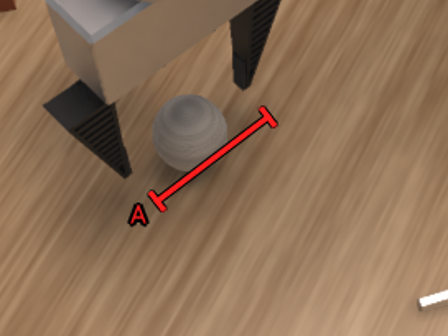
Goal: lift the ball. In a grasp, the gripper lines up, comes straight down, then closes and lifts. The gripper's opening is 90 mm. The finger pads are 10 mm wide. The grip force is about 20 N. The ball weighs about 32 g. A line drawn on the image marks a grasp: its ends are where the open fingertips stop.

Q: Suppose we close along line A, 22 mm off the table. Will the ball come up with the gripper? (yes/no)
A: no
